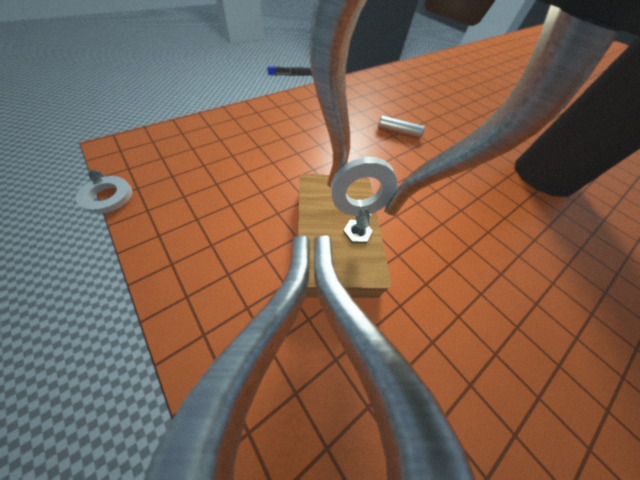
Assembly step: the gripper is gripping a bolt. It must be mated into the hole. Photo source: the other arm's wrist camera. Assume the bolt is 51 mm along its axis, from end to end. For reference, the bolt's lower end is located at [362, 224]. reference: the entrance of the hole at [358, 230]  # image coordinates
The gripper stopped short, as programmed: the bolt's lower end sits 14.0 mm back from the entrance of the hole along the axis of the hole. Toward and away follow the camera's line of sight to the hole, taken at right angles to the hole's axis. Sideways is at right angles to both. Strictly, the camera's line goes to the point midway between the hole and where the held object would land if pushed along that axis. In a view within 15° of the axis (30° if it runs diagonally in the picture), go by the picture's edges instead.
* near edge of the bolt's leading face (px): [360, 228]
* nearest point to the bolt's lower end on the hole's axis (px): [363, 219]
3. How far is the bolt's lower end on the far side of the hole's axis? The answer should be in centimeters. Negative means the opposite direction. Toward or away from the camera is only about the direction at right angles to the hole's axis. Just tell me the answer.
-0.44
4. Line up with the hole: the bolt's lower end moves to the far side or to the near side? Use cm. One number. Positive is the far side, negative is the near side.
0.44
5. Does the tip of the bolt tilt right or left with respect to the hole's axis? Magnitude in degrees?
15° right
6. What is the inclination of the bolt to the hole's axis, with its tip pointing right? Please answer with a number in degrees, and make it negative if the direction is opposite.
15
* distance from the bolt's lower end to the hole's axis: 0.45 cm
